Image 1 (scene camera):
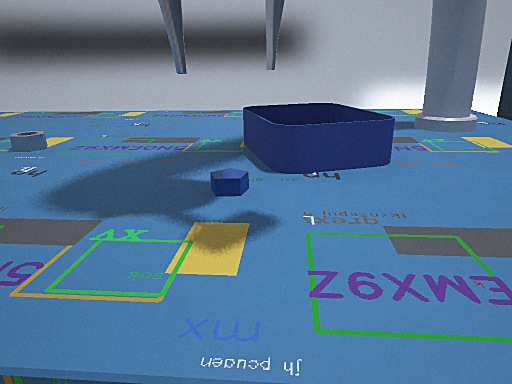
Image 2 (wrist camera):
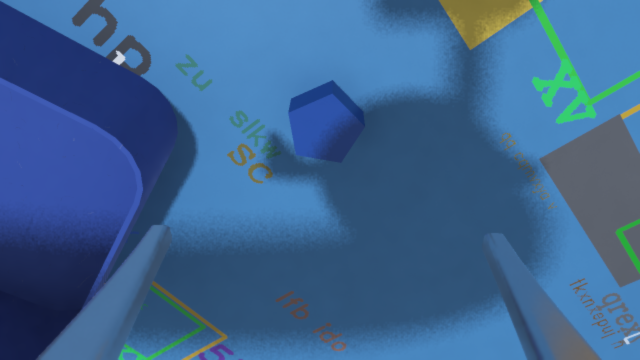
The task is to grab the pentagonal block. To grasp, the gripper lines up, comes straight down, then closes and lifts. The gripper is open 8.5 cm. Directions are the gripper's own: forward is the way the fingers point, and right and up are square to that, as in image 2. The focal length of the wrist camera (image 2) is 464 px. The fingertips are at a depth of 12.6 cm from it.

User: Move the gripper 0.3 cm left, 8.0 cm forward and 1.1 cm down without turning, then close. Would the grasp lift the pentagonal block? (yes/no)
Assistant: no

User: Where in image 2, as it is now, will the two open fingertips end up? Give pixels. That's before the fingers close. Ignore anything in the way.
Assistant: (224, 134) and (421, 138)
